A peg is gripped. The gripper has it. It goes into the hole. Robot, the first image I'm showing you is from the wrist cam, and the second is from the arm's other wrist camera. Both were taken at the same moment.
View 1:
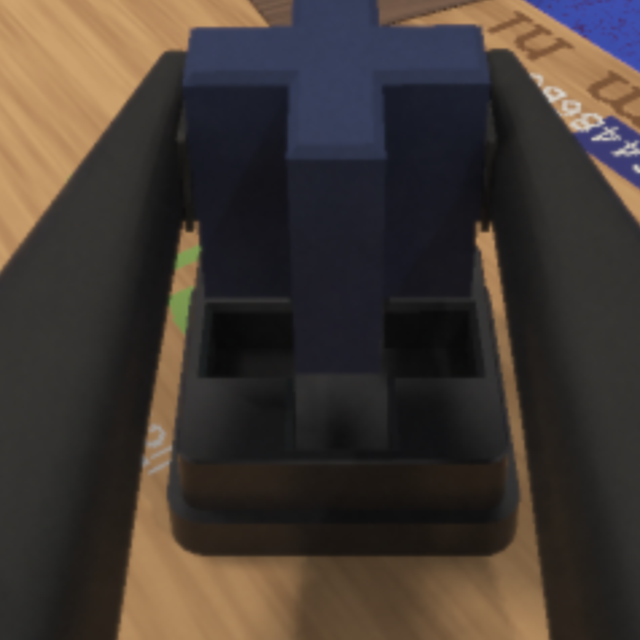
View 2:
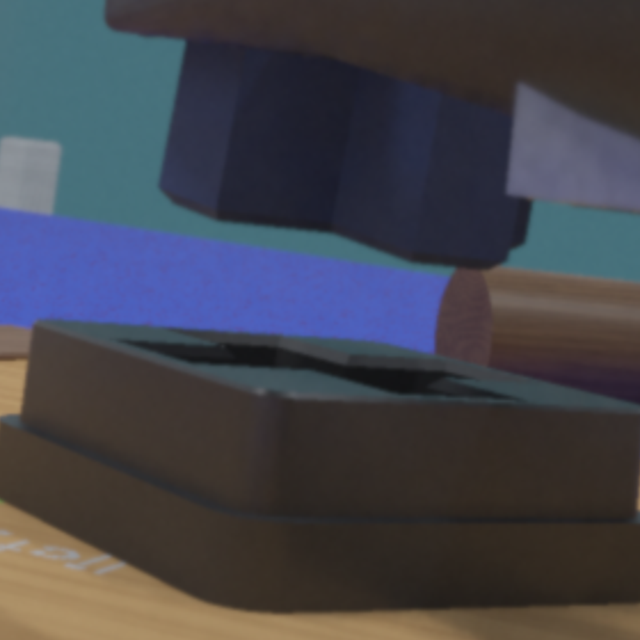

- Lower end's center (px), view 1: (337, 273)
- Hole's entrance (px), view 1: (340, 338)
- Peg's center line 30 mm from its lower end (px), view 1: (336, 108)
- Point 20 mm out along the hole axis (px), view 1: (339, 230)
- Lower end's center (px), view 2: (344, 229)
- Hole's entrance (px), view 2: (331, 361)
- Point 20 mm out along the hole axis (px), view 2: (357, 147)
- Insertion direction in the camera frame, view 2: [-0.12, 0.99, -0.12]
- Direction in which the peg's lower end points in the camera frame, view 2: [-0.18, 0.98, -0.03]
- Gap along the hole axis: 12.3 mm
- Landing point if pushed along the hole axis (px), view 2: (328, 361)
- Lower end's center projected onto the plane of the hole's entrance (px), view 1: (338, 338)
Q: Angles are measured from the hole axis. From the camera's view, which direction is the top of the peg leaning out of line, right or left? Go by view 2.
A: Right
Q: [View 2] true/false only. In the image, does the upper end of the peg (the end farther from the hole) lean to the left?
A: false
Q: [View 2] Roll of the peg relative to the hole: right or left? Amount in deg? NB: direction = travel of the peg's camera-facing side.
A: 0°
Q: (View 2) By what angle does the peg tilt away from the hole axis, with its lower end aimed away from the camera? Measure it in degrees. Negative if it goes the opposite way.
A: 5
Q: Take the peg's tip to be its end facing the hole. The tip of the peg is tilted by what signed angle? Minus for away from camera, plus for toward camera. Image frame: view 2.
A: -5°
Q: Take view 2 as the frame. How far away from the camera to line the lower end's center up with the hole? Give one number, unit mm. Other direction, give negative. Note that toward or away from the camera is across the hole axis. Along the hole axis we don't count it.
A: 0.1
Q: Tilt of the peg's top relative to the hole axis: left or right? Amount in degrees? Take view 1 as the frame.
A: 0°
